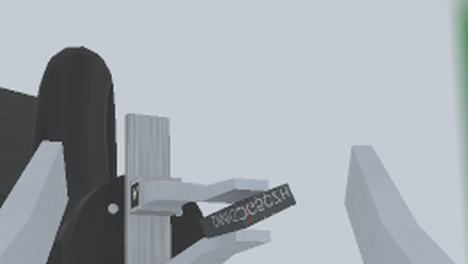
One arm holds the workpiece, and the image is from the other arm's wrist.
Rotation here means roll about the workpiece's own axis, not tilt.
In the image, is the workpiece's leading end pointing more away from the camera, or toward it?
Toward
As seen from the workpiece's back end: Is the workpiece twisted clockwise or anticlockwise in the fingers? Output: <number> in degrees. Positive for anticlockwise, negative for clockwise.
-25
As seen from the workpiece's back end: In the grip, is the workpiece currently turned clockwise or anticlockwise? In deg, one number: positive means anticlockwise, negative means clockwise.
-25
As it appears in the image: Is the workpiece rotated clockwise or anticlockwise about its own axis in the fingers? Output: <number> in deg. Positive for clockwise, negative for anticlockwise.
-25
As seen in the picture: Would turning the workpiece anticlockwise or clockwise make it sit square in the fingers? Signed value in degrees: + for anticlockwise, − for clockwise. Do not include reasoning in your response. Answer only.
-25
